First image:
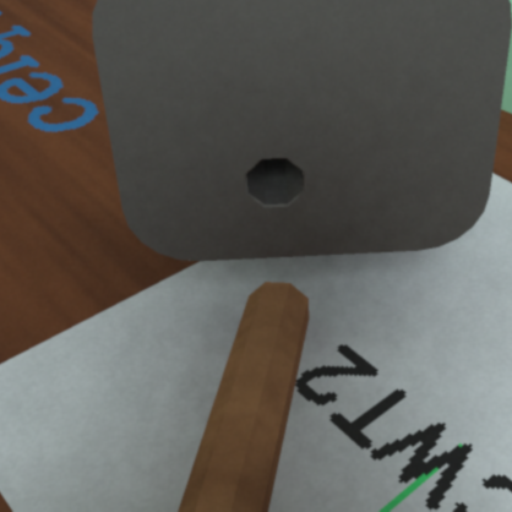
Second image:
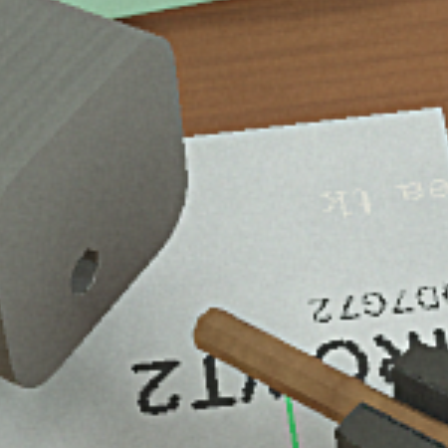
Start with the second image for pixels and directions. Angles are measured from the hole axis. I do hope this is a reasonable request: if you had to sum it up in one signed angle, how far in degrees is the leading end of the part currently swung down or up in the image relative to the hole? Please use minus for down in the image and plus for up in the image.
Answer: +4°
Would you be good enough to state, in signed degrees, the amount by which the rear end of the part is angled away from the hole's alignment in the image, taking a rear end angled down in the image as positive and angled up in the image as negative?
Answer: +4°
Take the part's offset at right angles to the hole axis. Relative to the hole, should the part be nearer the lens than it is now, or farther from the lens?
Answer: Nearer
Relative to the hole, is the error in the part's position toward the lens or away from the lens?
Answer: Away from the lens
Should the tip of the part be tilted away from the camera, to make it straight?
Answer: No
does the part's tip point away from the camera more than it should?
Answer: yes
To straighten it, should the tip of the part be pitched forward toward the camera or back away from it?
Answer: The tip should be pitched forward toward the camera.
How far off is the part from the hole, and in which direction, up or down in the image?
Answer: 0.6 mm down
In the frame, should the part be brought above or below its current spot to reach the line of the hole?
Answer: Above
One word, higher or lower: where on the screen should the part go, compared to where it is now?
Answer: higher
